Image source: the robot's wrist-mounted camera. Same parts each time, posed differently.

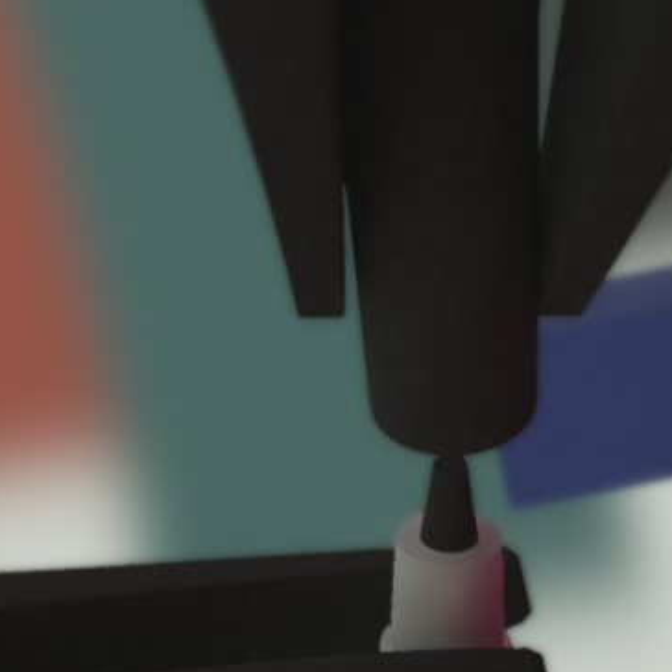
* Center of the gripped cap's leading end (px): (452, 399)
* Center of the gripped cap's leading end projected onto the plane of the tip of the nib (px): (451, 481)
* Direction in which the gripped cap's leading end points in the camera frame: [0.09, 0.82, 0.57]

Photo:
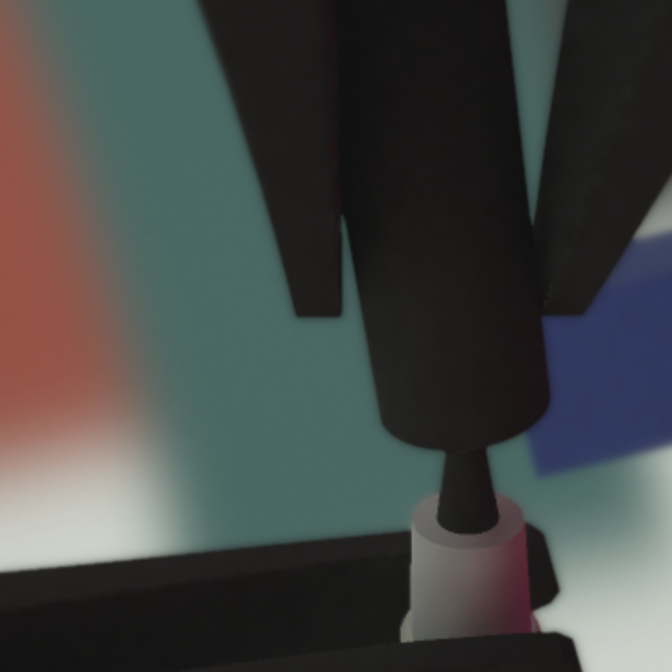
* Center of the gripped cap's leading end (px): (464, 406)
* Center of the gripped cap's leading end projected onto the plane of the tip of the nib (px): (465, 440)
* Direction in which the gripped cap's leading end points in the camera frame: [0.16, 0.91, 0.38]

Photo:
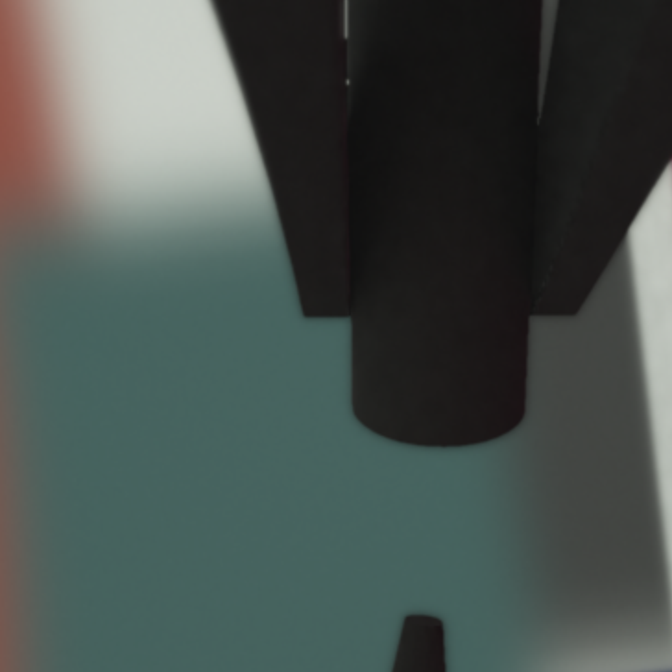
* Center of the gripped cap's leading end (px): (438, 408)
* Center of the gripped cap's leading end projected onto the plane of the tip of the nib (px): (420, 611)
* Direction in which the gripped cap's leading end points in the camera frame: [0.01, 0.95, 0.32]

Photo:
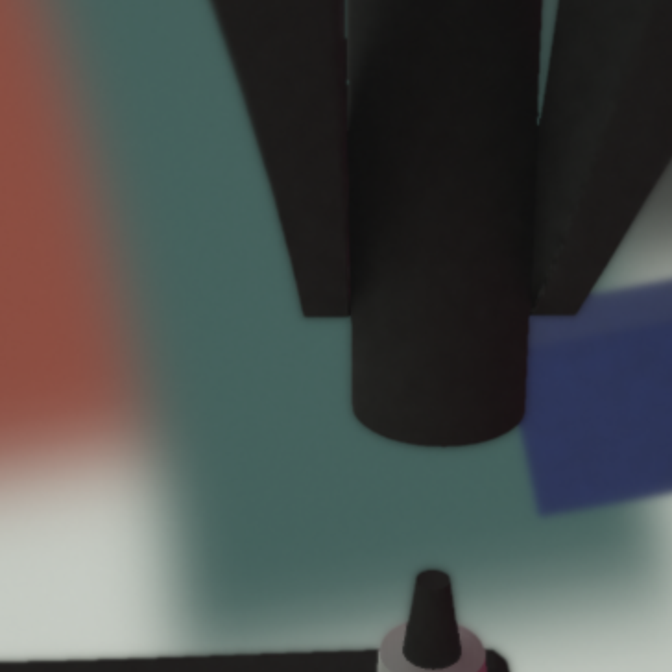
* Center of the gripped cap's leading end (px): (438, 408)
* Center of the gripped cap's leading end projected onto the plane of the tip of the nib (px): (435, 593)
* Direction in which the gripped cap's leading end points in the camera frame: [0.01, 0.95, 0.32]

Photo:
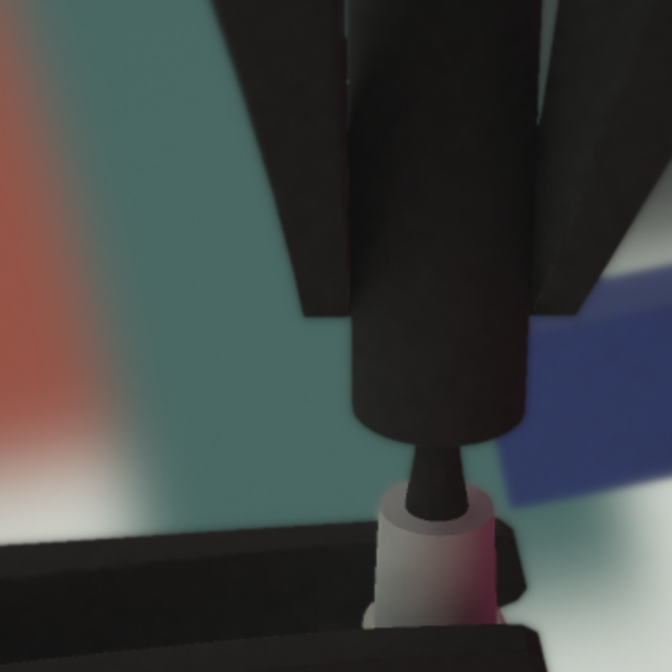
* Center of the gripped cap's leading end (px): (438, 408)
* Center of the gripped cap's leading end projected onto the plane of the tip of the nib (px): (437, 423)
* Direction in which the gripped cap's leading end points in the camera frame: [0.01, 0.95, 0.32]

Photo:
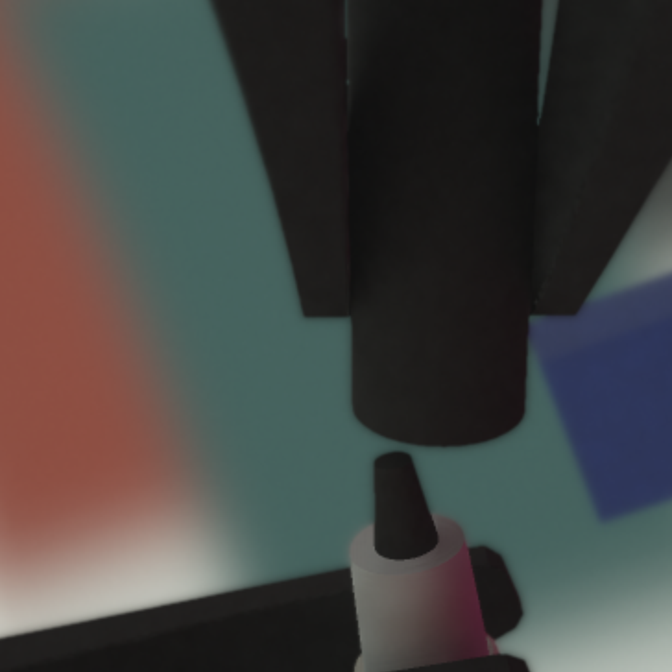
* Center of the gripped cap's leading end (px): (438, 408)
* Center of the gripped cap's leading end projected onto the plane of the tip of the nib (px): (442, 438)
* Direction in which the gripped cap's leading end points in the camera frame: [0.01, 0.95, 0.32]

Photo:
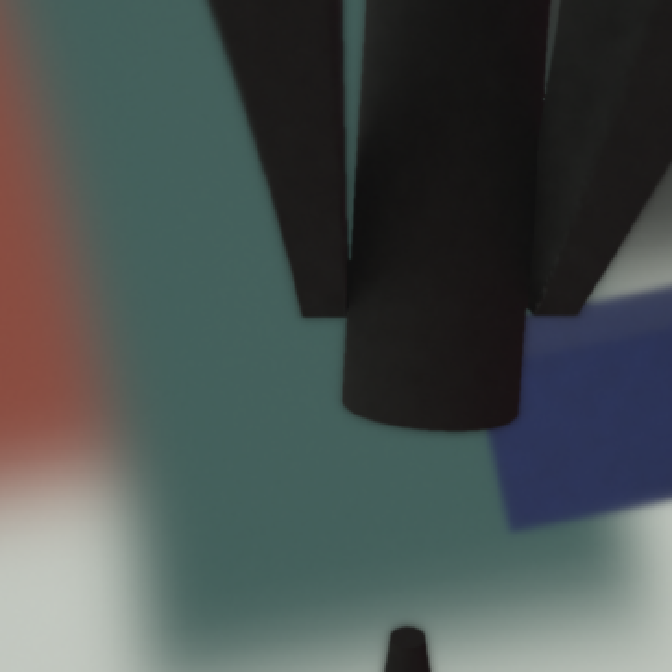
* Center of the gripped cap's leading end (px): (429, 409)
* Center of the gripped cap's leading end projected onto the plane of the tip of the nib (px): (426, 636)
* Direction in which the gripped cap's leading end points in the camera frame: [-0.06, 0.99, 0.12]
